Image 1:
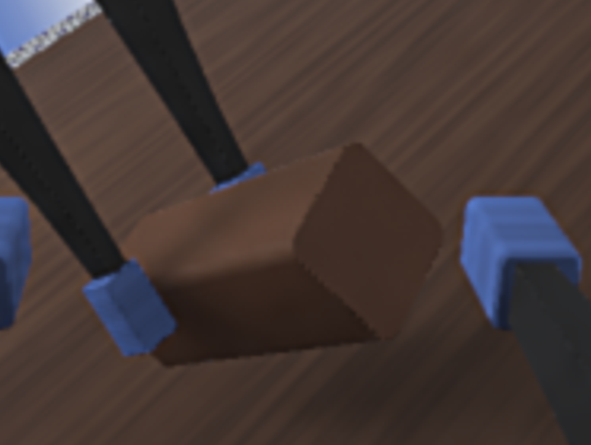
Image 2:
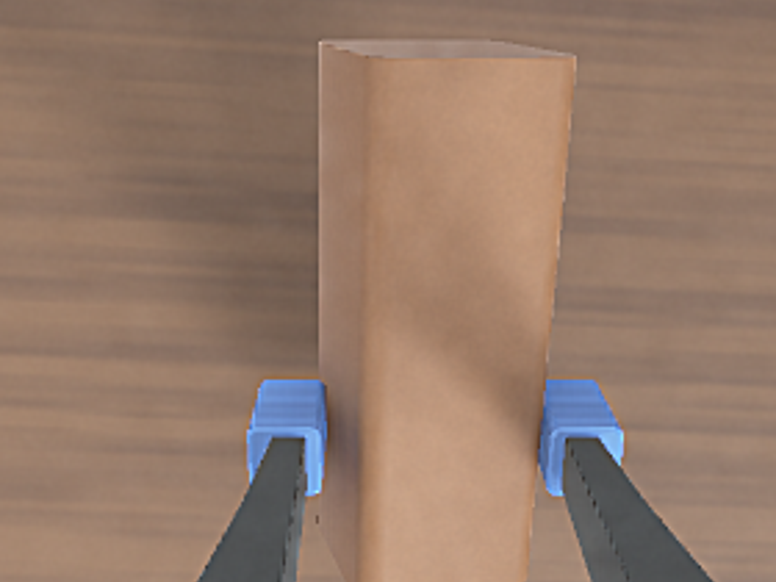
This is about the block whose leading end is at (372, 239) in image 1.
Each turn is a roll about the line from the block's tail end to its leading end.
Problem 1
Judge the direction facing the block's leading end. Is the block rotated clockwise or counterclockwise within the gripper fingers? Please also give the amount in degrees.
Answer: Counterclockwise, 18°
